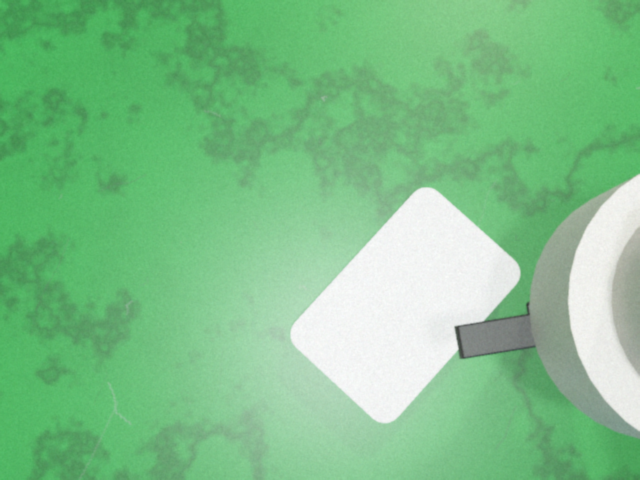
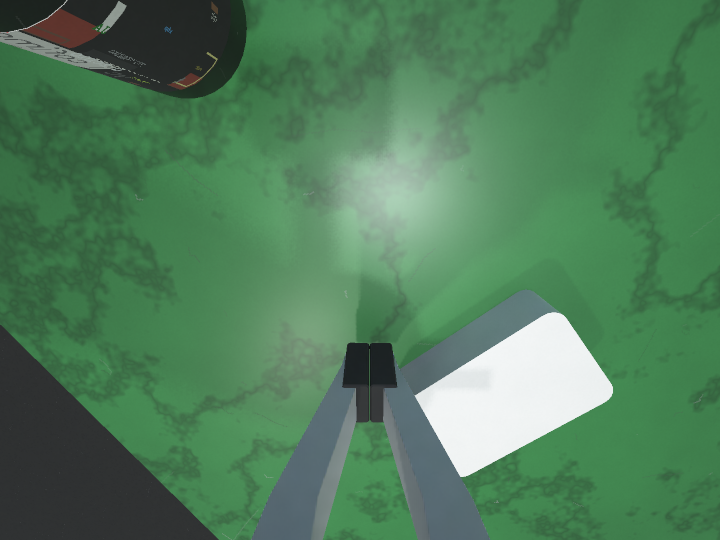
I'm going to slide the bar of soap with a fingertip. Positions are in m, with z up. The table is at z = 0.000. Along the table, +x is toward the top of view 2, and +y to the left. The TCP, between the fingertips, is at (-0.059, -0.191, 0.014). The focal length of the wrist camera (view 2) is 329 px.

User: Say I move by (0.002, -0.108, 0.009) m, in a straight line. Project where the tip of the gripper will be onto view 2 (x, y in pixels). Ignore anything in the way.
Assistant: (630, 372)

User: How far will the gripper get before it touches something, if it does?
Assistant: About 0.015 m

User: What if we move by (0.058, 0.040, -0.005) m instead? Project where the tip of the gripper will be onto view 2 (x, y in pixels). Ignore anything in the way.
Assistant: (273, 229)

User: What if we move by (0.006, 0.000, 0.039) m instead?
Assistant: (370, 410)
